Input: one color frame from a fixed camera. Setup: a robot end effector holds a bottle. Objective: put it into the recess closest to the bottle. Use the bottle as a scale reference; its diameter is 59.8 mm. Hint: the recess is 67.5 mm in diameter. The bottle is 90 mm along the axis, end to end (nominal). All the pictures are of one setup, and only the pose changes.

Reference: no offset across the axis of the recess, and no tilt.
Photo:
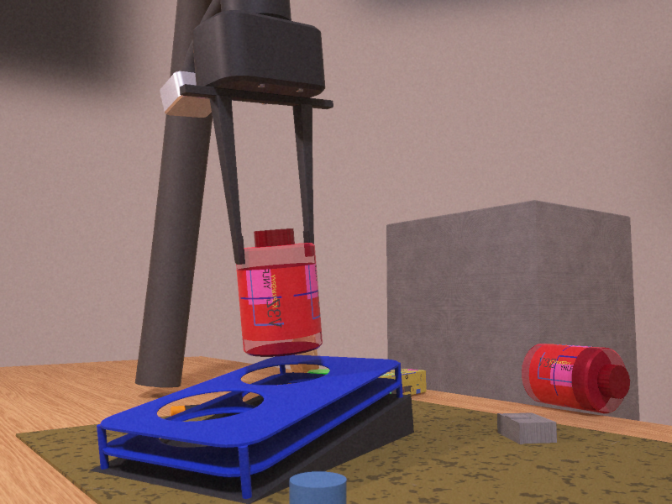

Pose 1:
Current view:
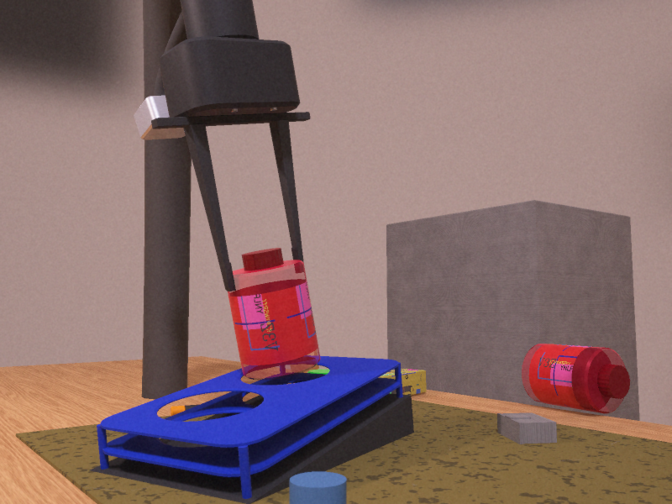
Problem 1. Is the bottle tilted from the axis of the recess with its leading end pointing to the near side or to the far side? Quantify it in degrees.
Far side, 2 degrees

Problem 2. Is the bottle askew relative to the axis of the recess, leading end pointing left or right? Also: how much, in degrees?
Right, 5 degrees
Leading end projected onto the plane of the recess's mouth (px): (282, 372)

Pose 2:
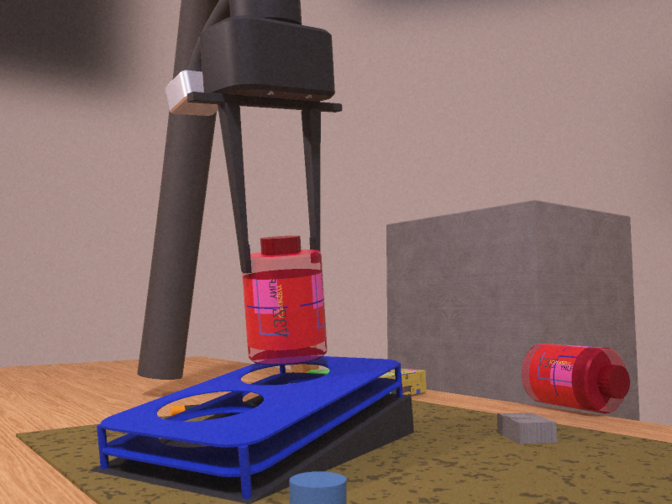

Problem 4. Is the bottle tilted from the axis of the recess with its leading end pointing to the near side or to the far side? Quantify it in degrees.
Far side, 3 degrees

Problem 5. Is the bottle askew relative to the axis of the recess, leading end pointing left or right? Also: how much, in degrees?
Left, 1 degree
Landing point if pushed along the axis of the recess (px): (289, 372)

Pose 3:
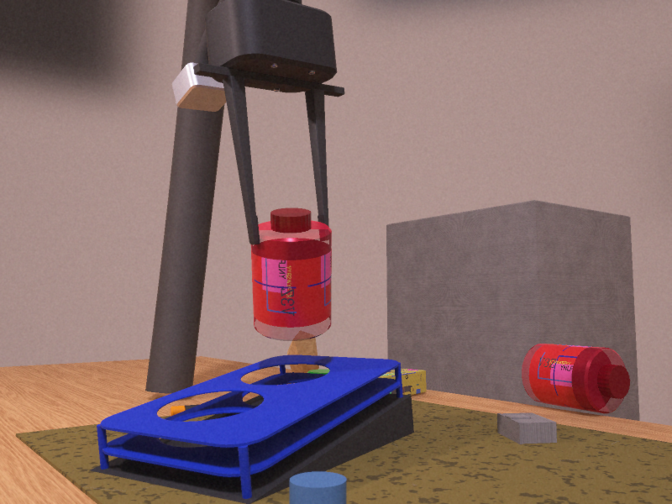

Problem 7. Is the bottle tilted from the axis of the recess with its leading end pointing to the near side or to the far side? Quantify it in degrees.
Far side, 15 degrees

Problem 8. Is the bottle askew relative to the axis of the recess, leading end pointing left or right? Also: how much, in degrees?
Left, 3 degrees
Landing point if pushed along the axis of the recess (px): (296, 368)

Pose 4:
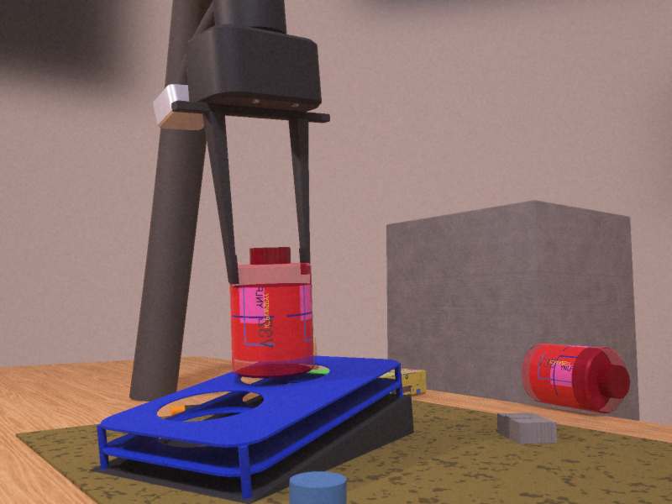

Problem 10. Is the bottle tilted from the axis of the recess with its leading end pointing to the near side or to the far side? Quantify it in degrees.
Near side, 2 degrees

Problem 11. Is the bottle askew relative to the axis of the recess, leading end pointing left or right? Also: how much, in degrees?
Left, 3 degrees
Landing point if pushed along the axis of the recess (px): (274, 377)

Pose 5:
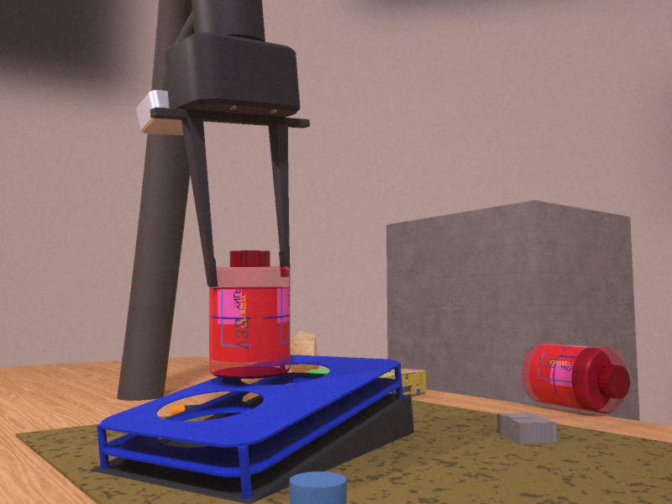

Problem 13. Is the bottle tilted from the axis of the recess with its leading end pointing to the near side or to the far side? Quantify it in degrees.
Near side, 3 degrees

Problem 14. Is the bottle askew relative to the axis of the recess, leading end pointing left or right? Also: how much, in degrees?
Left, 5 degrees
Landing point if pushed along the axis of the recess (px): (250, 377)

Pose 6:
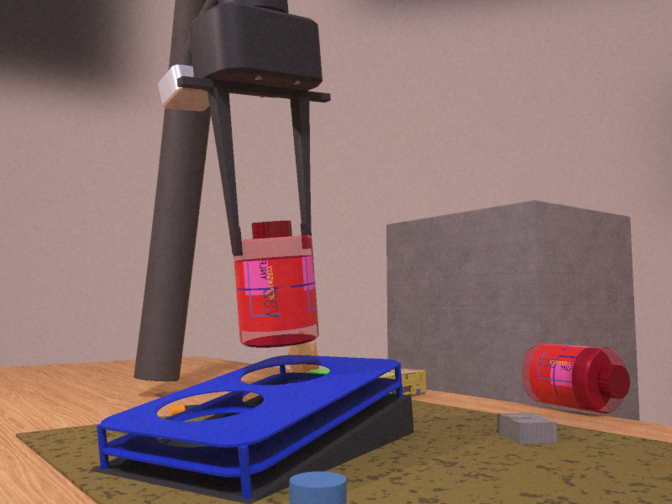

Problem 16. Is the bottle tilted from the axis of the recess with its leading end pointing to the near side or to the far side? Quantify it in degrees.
0 degrees

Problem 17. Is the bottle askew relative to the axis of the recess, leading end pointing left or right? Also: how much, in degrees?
0 degrees
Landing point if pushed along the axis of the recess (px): (282, 372)

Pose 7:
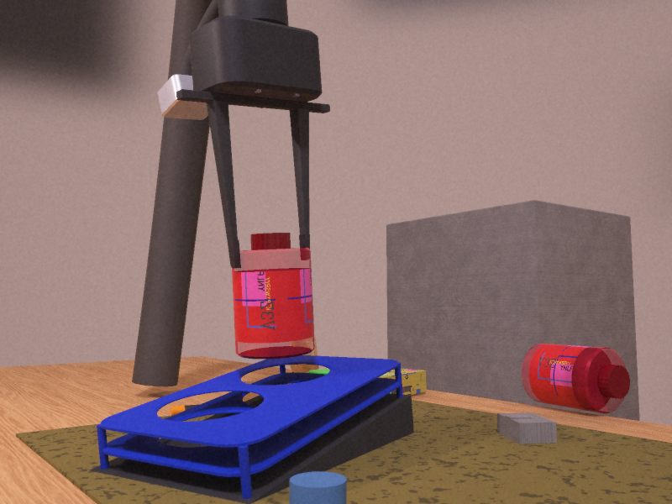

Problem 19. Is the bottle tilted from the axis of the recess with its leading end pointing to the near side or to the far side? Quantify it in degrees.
Near side, 2 degrees

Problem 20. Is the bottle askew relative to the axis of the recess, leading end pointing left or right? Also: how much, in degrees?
Left, 2 degrees
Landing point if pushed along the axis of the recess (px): (277, 373)
